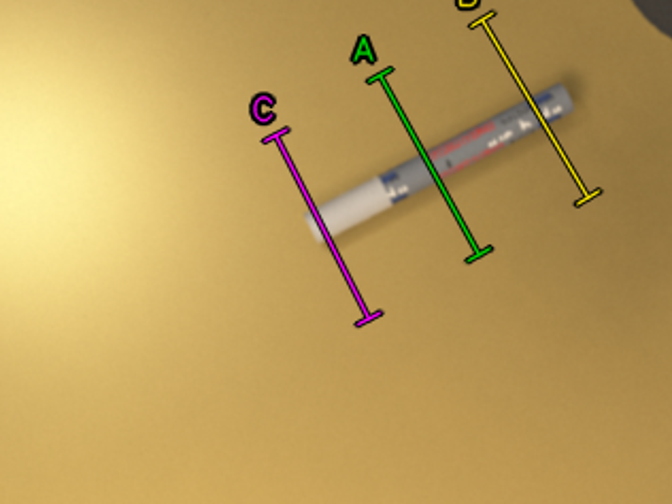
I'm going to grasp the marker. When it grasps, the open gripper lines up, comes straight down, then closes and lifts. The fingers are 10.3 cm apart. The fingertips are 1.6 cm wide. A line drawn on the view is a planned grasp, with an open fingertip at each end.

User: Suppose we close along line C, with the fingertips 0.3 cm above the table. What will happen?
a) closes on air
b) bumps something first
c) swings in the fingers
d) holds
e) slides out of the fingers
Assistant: d
